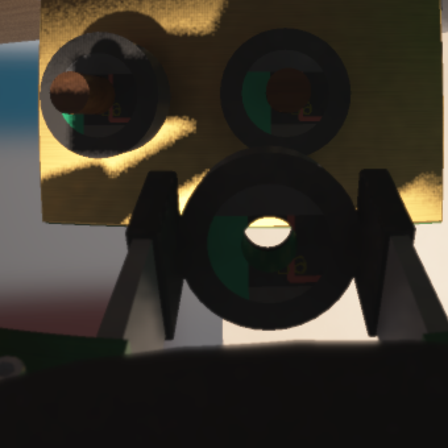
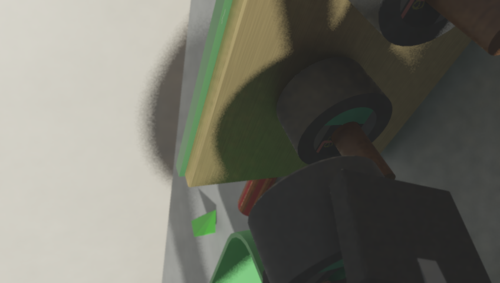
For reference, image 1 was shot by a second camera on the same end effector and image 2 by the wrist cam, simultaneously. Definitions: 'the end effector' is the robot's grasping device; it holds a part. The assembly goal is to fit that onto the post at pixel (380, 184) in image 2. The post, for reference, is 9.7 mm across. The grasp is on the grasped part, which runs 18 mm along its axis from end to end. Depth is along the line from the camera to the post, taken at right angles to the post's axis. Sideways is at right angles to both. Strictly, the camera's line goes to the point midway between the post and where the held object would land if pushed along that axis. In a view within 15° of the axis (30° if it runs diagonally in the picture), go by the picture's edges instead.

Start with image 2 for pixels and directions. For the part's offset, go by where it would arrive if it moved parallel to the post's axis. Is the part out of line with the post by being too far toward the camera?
Yes

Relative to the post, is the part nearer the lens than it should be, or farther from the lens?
Nearer

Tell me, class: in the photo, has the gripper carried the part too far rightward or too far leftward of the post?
It has carried it too far leftward.

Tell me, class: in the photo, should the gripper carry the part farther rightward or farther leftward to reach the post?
It should carry it farther rightward.
